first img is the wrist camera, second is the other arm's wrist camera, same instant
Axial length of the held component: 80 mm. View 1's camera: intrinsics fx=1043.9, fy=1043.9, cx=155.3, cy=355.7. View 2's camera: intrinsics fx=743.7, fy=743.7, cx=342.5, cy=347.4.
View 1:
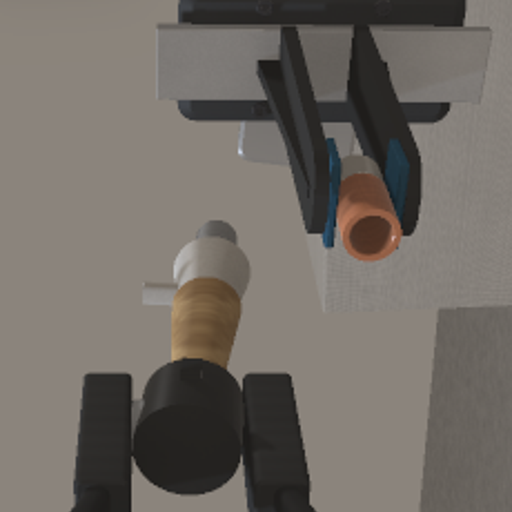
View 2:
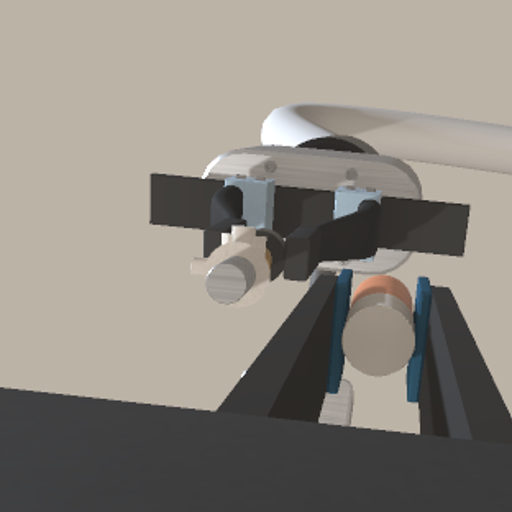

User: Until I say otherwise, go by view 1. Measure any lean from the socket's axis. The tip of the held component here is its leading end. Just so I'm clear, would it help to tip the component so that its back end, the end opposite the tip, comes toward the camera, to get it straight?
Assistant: No

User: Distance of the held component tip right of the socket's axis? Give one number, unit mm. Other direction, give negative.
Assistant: -31.9

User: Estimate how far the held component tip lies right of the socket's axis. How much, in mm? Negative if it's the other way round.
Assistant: -31.9

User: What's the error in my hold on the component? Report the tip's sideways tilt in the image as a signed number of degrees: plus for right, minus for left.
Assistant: 3°

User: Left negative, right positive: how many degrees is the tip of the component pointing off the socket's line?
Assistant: 3°
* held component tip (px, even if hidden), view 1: [216, 238]
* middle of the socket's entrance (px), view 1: [371, 235]
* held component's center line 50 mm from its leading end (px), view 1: [200, 352]
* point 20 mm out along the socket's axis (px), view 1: [386, 282]
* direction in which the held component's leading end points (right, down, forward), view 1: [0.11, -0.48, 0.87]
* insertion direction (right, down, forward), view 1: [0.03, -0.55, 0.83]
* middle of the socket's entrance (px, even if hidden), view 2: [382, 304]
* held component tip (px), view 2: [226, 283]
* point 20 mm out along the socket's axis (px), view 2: [384, 286]
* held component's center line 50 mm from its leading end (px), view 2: [252, 262]
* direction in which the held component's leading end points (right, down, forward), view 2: [0.01, 0.20, -0.98]
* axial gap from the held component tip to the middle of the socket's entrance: 0.6 mm
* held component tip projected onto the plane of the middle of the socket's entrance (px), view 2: [225, 284]
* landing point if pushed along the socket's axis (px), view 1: [216, 237]

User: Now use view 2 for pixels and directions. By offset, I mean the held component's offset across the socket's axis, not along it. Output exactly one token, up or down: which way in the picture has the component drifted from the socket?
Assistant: up

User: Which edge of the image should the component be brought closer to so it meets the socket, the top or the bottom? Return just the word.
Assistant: bottom
